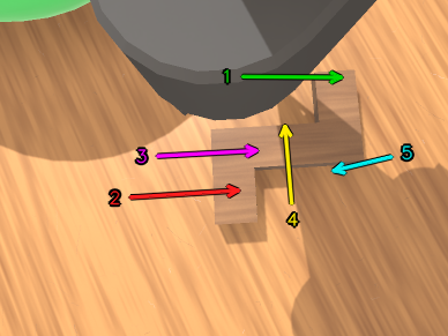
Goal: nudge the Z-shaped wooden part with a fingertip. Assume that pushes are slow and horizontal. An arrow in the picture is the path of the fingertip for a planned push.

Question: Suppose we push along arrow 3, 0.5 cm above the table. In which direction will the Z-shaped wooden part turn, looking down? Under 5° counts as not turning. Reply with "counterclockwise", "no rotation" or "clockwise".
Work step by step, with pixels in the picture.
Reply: The push goes from (158, 156) to (256, 150).
In the picture, it goes mostly right.
The center of mass is at (286, 147).
The push's line passes through the center of mass.
Pushing right, through the center of mass, slides it with almost no turn.
Answer: no rotation
